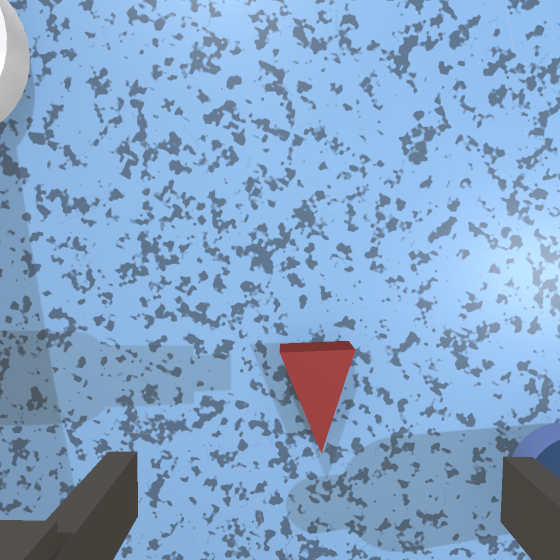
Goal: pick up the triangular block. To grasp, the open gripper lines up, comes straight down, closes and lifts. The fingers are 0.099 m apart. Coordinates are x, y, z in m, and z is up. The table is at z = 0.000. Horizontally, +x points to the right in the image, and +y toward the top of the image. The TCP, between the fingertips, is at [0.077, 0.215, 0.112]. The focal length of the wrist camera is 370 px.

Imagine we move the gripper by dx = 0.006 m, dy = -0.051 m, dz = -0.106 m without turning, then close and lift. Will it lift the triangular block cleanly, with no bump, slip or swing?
No

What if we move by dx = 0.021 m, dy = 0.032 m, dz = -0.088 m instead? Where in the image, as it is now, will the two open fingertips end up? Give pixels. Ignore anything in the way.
[246, 316] and [441, 318]

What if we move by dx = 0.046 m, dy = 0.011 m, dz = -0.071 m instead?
[296, 367] and [509, 369]

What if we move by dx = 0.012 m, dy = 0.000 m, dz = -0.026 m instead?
[203, 437] and [491, 440]

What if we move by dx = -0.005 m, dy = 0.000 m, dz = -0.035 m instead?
[162, 424] and [430, 428]

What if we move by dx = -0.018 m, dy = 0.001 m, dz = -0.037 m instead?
[130, 418] and [394, 422]
